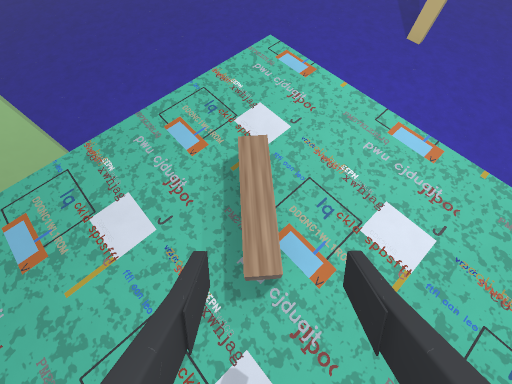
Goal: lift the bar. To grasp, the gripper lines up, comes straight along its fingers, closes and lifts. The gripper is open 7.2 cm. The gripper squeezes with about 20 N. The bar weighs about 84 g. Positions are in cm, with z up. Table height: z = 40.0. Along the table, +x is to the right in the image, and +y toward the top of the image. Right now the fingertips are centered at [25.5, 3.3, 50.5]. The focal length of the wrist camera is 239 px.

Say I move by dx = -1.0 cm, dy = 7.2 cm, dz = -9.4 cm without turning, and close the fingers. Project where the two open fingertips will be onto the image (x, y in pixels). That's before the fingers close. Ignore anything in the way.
[223, 209] and [293, 208]

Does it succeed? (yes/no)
yes
